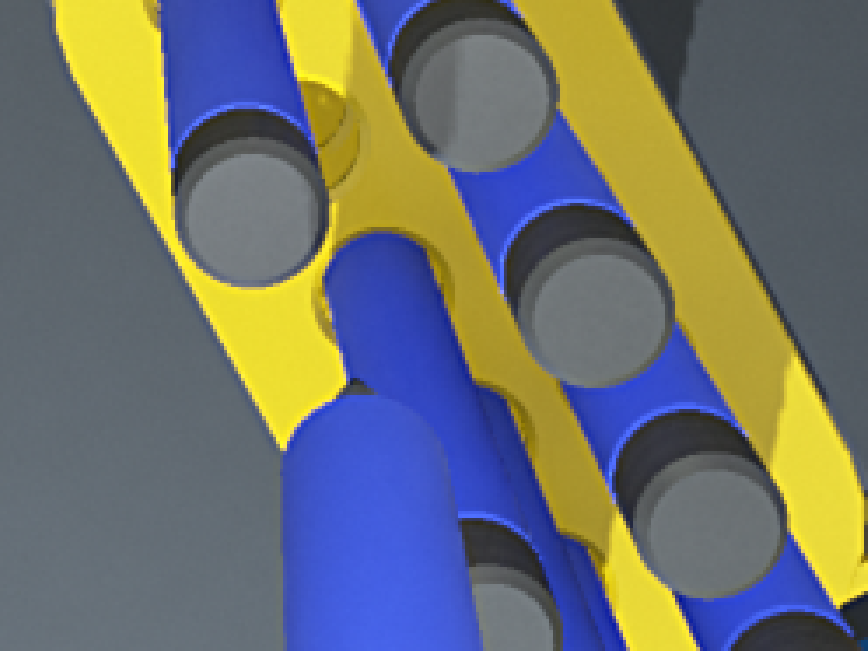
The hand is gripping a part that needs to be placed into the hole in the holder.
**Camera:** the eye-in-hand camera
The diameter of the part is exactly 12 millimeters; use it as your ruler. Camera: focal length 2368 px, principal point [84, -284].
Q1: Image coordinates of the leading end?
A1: [355, 385]

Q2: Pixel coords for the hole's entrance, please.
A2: [299, 142]

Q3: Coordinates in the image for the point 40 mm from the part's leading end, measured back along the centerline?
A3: [380, 625]

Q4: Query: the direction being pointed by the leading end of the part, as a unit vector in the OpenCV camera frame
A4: [0.07, -0.09, 0.99]

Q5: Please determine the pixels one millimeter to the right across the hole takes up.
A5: 9.3

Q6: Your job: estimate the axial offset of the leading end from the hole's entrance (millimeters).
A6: 67 mm

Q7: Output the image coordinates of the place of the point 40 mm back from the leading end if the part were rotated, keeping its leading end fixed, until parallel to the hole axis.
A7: [419, 647]

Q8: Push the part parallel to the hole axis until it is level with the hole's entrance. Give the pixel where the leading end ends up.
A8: [292, 129]

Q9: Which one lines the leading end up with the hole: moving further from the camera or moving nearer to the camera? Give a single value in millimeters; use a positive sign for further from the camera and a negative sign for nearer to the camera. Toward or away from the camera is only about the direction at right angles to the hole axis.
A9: 2

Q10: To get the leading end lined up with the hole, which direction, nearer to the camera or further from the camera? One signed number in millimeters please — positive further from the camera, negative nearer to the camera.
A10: 2

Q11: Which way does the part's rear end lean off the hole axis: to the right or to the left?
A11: Left

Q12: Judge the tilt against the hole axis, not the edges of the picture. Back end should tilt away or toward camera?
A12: away

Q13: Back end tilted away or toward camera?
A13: toward

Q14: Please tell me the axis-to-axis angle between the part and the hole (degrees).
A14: 4°
